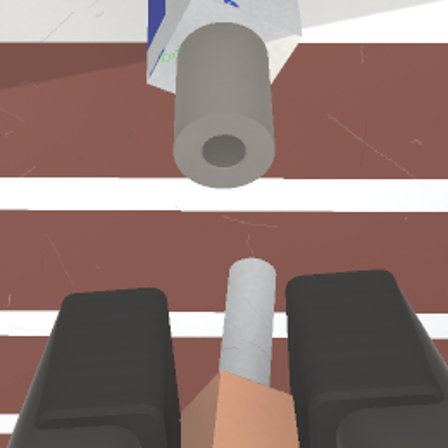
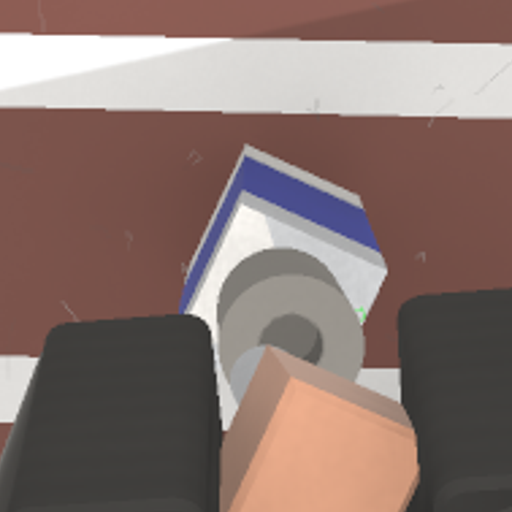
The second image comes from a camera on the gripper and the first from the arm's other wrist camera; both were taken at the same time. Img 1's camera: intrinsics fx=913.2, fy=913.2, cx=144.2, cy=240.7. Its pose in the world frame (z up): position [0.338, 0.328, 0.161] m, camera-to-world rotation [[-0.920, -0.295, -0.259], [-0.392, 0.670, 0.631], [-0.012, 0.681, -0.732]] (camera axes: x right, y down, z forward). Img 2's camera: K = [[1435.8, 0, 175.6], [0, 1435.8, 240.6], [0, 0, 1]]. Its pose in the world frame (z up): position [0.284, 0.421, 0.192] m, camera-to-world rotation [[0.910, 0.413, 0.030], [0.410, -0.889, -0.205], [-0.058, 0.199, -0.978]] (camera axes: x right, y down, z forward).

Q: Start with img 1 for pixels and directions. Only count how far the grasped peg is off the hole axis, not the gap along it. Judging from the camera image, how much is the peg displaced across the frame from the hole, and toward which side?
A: 3.1 mm toward the right
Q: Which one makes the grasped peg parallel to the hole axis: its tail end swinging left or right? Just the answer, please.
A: right
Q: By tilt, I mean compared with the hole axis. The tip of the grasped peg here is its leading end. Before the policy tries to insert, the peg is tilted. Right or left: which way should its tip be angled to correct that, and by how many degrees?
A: Left, 5 degrees
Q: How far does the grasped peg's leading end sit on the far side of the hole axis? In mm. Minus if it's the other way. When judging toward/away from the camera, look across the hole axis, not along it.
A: 1.4
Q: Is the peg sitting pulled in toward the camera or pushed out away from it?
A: Pushed out away from the camera, 1.4 mm.
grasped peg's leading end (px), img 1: (253, 269)
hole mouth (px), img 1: (223, 152)
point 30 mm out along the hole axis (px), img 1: (227, 339)
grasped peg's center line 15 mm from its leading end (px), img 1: (244, 376)
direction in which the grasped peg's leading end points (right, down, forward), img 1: [0.14, -0.74, 0.66]
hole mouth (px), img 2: (291, 346)
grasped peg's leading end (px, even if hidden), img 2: (263, 378)
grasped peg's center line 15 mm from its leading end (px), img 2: (293, 425)
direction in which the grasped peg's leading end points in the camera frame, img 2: [-0.07, -0.11, 0.99]
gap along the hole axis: 18.8 mm
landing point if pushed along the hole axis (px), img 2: (255, 333)
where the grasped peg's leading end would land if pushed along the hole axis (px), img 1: (248, 159)
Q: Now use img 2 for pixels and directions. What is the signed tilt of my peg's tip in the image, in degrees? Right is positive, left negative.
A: -5°
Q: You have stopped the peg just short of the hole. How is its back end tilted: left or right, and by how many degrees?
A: Right, 5°
